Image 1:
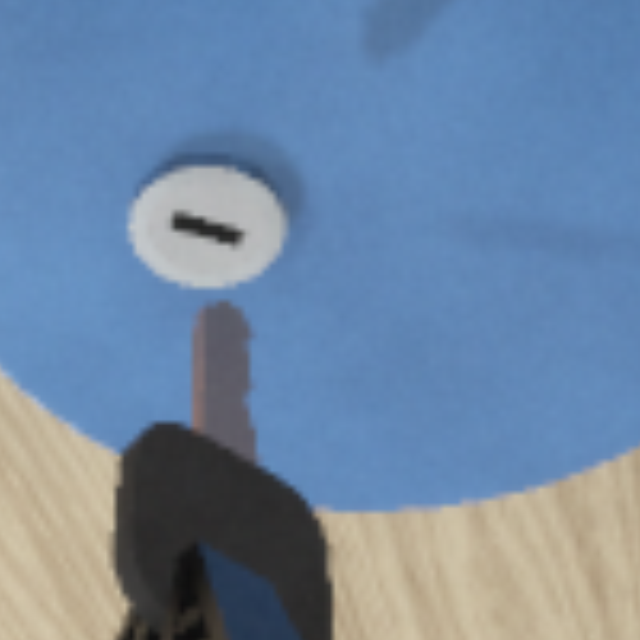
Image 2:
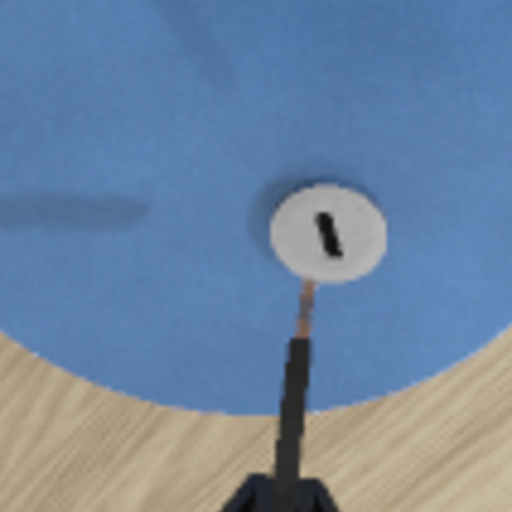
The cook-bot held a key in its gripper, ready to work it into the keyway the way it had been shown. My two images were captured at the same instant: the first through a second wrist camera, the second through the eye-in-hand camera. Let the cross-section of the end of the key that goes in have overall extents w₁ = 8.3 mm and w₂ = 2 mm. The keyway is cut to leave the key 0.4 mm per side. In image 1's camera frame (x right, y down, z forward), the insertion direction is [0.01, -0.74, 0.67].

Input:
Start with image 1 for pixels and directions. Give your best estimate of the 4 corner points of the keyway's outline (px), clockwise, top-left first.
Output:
(175, 210), (246, 231), (238, 247), (168, 227)
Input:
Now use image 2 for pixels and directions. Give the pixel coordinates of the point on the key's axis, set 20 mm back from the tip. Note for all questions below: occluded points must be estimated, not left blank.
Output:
(298, 372)
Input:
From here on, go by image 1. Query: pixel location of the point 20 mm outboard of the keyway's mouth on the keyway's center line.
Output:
(204, 341)
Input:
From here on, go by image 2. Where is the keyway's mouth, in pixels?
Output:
(328, 235)
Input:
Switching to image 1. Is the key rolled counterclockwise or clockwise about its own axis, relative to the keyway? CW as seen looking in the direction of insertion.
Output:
Clockwise
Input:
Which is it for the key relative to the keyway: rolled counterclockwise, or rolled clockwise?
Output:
Clockwise
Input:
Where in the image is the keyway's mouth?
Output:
(207, 229)
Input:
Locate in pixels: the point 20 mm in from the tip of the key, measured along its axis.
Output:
(227, 438)
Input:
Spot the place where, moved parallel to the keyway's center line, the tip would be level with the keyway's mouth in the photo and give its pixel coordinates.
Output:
(229, 224)
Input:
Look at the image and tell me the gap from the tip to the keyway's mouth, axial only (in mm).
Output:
15.7
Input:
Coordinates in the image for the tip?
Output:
(228, 310)
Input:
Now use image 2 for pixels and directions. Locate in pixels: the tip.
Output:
(308, 285)
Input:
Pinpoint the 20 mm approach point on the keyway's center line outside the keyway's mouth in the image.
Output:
(321, 312)
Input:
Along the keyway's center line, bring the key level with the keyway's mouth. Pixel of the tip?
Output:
(315, 226)
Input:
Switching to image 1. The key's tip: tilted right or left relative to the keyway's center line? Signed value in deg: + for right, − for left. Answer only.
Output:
0.0
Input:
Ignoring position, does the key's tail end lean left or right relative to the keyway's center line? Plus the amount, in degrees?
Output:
0.0°
